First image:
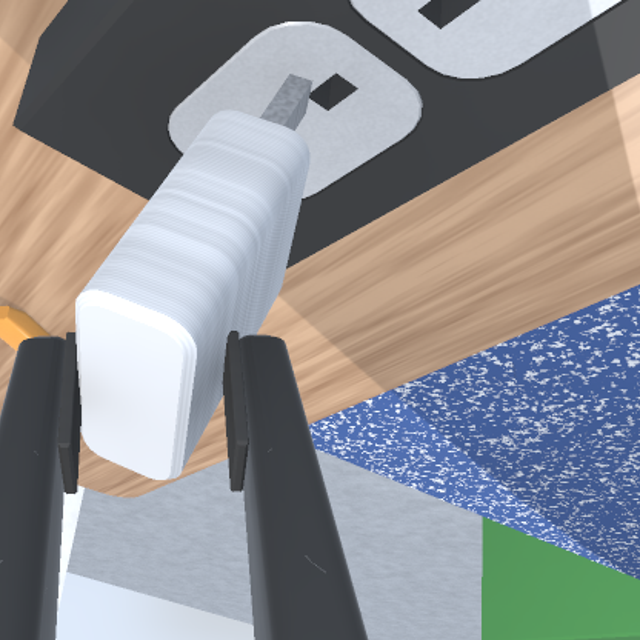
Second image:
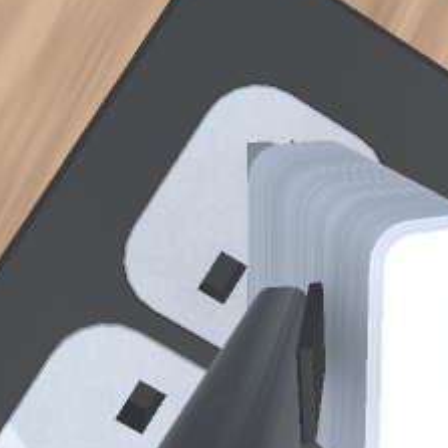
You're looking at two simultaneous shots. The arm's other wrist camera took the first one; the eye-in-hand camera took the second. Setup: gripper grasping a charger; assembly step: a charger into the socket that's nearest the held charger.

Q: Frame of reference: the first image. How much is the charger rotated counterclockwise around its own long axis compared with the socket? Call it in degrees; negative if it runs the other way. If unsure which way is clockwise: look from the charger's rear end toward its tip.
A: 35
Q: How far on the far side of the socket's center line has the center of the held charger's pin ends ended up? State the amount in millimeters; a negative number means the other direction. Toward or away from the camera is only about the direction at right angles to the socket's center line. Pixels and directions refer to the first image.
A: 0
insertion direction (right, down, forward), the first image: [0.16, -0.89, 0.43]
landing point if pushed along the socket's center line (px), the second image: (256, 223)
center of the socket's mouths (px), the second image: (257, 221)
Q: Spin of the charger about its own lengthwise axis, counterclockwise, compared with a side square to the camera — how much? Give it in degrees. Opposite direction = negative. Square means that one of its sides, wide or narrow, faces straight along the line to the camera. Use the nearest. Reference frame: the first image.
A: 17
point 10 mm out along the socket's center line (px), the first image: (283, 168)
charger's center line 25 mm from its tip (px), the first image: (234, 231)
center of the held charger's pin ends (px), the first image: (288, 145)
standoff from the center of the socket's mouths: 5 mm
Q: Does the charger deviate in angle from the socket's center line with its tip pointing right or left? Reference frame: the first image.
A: right
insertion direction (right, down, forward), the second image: [-0.22, 0.01, 0.98]
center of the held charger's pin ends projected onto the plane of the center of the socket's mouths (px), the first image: (291, 123)
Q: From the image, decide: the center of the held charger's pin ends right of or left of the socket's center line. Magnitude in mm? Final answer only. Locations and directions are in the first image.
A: 0 mm
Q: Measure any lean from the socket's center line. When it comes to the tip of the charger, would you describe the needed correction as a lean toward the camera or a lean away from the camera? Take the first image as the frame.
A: Toward
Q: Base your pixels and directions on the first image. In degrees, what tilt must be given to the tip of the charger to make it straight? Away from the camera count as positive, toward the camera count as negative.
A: -14°
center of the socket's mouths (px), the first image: (289, 124)
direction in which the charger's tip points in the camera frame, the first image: [0.41, -0.70, 0.58]
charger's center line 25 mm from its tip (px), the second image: (315, 271)
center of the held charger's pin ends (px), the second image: (257, 225)
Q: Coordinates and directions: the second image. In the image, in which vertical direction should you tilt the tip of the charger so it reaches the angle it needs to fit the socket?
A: Down
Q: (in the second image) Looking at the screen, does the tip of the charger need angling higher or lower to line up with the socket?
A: Lower
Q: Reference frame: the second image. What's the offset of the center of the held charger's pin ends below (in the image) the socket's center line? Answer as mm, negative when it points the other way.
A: 0
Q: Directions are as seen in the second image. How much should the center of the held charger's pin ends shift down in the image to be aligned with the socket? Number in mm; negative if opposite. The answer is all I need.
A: 0
